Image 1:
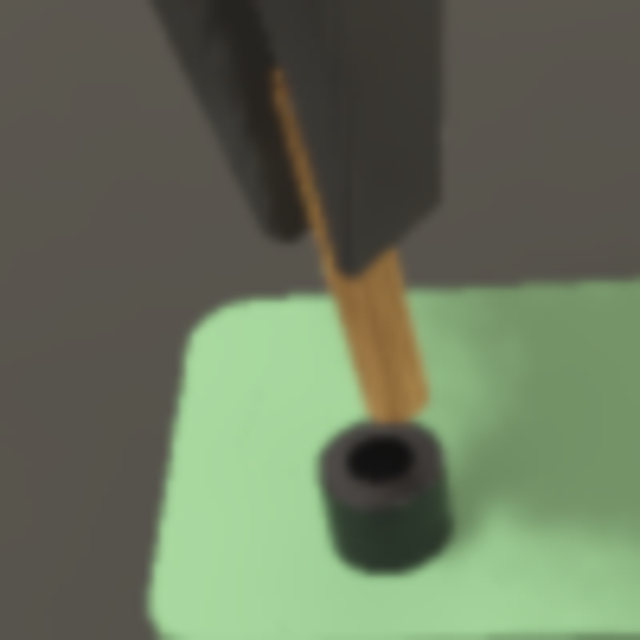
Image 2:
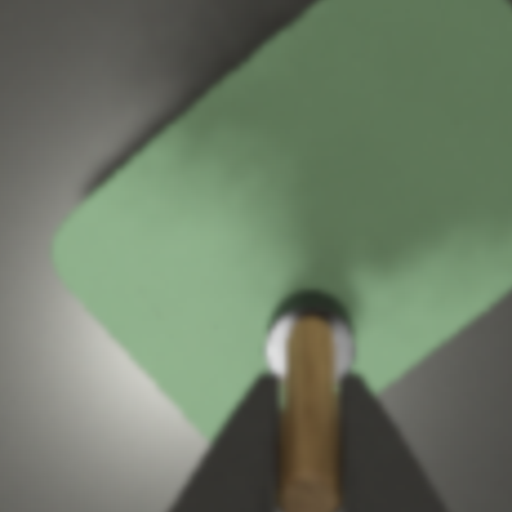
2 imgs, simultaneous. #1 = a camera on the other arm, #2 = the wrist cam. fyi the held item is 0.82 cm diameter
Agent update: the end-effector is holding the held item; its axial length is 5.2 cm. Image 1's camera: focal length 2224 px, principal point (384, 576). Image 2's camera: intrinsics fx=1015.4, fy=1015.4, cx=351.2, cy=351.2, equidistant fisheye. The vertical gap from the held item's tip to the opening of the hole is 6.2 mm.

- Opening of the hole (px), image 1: (379, 459)
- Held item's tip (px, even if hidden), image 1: (397, 402)
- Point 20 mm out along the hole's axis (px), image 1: (360, 336)
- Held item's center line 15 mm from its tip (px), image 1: (374, 315)
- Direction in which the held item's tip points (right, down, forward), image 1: [0.18, 0.61, 0.77]
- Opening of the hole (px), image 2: (310, 351)
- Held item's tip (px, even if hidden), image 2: (310, 338)
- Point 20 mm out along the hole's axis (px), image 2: (311, 391)
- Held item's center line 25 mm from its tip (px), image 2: (309, 405)
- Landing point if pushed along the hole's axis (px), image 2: (310, 328)
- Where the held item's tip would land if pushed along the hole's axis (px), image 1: (402, 439)
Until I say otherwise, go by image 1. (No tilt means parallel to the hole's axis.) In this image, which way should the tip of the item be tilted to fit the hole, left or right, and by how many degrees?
Left, 4 degrees
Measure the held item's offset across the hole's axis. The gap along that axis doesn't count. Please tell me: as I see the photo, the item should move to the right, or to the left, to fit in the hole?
To the left
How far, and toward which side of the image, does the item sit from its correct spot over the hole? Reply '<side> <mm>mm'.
right 3mm
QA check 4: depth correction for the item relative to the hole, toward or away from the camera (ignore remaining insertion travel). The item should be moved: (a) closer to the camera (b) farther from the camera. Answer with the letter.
a
